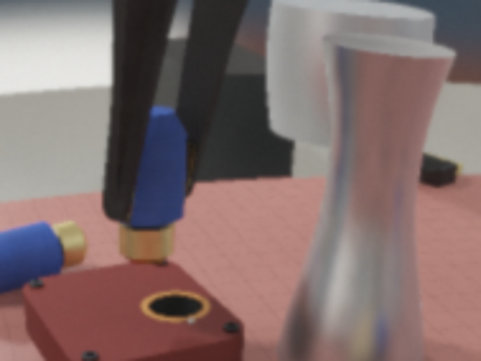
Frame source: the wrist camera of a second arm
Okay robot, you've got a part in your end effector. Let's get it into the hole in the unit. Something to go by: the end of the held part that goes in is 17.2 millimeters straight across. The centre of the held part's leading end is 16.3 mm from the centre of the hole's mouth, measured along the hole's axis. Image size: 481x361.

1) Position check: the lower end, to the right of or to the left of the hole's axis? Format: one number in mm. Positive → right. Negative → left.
-9.2
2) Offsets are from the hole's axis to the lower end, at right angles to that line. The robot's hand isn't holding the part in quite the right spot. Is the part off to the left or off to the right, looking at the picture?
It's off to the left.
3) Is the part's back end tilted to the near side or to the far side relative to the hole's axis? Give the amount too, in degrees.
far side, 3 deg
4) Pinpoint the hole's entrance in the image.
(175,306)
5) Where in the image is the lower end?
(146,258)
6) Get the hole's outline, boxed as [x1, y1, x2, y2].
[147, 294, 203, 318]
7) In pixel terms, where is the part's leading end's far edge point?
(147,251)
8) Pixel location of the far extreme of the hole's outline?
(175,294)
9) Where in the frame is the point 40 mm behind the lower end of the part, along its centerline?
(148,132)
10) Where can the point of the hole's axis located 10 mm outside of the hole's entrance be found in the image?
(176,277)
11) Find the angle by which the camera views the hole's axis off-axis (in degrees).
64 deg
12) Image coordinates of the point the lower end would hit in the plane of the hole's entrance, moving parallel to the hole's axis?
(146,305)
